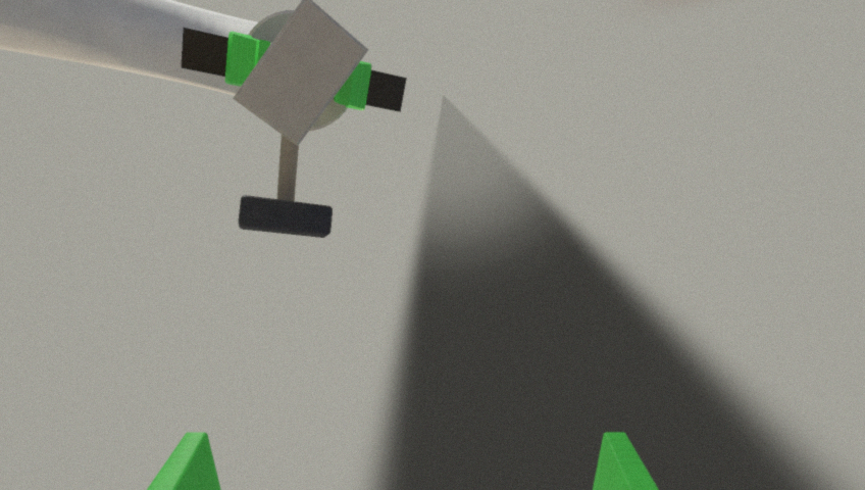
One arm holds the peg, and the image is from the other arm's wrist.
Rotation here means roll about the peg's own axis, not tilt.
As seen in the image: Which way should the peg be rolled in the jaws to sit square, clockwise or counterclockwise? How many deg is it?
Counterclockwise, 28 degrees

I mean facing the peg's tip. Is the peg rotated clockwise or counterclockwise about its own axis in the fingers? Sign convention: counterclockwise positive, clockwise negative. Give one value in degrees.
-28

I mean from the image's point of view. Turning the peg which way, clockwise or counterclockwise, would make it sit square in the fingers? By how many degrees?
Counterclockwise, 28 degrees
